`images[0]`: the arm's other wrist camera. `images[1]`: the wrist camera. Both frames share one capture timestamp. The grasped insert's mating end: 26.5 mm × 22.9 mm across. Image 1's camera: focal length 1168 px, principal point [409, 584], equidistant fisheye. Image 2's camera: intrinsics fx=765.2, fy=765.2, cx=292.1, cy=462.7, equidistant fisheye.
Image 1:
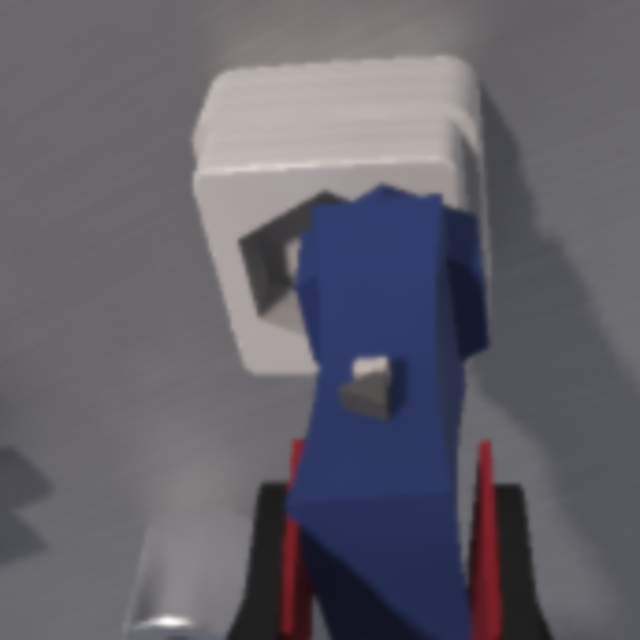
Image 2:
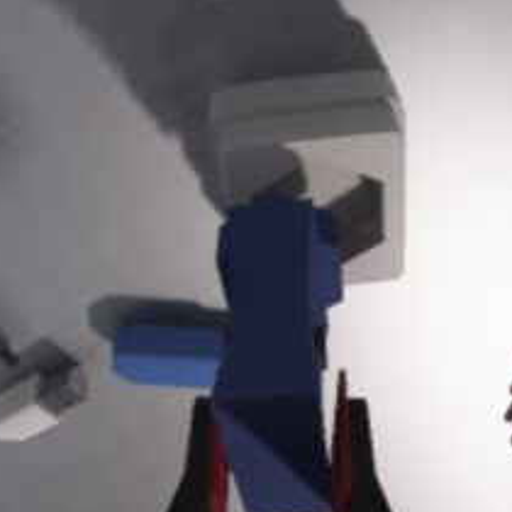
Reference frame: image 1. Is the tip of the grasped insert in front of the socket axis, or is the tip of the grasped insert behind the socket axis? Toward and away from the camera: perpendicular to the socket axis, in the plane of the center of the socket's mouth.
in front
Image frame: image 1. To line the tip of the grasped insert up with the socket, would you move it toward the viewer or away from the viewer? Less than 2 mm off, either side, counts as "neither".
away
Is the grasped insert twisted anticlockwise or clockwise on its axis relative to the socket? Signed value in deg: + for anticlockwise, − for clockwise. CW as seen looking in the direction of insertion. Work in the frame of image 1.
1.4
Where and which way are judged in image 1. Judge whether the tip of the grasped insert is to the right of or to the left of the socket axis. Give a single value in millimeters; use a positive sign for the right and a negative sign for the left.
7
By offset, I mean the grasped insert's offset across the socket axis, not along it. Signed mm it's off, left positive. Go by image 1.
-7 mm
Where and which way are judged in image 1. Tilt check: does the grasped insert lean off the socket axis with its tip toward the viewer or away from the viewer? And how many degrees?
away, 1.2 degrees
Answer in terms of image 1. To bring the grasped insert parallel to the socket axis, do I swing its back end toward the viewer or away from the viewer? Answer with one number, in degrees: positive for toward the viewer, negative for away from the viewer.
-1.2
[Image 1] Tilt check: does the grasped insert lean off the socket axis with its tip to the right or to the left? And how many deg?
left, 4.0 degrees
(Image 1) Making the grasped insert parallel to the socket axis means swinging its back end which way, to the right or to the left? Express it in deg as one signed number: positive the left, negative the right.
4.0
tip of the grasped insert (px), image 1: [394, 258]
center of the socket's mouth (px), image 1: [340, 276]
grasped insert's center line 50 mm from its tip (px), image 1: [392, 566]
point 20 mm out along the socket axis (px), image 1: [322, 382]
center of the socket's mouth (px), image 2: [319, 219]
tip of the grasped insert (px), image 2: [281, 241]
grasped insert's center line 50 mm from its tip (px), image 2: [279, 444]
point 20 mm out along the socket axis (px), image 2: [330, 285]
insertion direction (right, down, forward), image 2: [-0.07, -0.82, 0.57]
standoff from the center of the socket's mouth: 1 mm
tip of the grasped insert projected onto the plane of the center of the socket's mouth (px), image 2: [281, 238]
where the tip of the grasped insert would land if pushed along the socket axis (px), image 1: [395, 253]
